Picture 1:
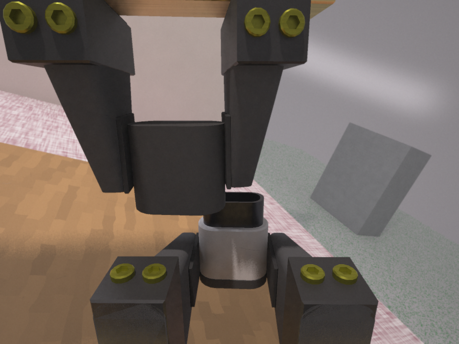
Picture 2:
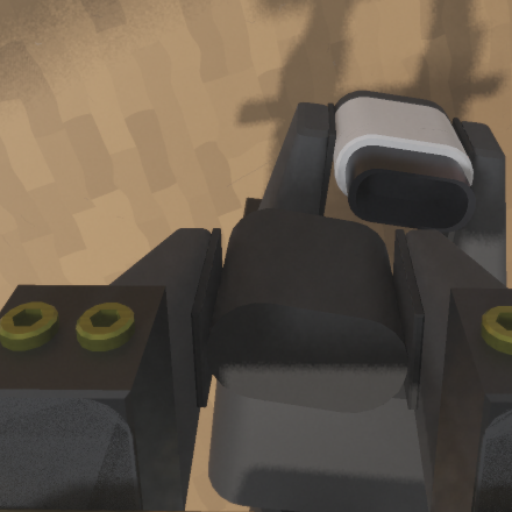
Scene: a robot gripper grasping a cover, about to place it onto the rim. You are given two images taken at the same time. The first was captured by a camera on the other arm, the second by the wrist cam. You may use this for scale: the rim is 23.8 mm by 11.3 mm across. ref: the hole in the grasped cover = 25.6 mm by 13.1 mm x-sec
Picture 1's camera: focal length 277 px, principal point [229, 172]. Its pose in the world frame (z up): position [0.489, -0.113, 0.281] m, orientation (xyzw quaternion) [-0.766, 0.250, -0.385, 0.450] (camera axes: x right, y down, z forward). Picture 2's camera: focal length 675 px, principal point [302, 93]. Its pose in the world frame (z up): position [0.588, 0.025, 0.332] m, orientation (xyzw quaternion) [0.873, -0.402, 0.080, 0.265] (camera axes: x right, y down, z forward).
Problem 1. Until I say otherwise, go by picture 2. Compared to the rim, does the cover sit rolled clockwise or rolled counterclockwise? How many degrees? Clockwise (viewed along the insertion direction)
2° clockwise
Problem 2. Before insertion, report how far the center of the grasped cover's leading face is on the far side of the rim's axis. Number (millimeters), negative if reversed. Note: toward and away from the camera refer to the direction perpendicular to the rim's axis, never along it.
7.5
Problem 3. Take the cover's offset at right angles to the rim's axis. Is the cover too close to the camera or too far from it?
Too far
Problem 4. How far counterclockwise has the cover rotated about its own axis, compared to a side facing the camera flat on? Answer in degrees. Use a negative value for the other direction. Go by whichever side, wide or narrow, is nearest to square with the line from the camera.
-11
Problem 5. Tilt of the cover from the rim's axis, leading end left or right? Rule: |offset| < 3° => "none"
none
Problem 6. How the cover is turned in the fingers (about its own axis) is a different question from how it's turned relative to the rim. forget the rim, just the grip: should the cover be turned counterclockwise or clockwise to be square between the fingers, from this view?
counterclockwise
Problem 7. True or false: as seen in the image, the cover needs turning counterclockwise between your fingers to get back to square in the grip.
True
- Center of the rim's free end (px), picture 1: [233, 196]
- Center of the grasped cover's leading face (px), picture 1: [181, 204]
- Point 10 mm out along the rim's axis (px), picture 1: [233, 172]
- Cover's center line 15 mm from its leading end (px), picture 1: [178, 162]
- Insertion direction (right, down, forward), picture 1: [0.00, 0.96, 0.28]
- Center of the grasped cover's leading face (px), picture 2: [307, 255]
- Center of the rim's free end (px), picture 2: [411, 201]
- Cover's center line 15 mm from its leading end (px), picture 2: [307, 305]
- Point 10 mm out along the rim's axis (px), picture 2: [420, 229]
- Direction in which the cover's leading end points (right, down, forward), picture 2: [0.01, -0.34, 0.94]
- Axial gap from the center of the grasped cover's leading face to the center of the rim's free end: 2.0 mm
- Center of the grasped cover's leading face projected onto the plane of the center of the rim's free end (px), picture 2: [307, 249]
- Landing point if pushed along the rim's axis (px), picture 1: [181, 210]
